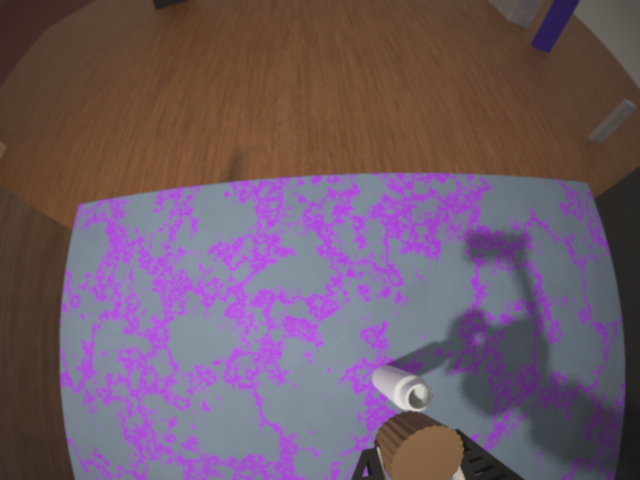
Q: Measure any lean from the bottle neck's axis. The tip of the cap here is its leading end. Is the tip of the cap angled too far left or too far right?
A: Too far left
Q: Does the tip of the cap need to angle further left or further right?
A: Further right
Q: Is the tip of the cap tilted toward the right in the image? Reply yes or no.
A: no
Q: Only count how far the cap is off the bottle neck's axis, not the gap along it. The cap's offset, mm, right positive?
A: -28 mm
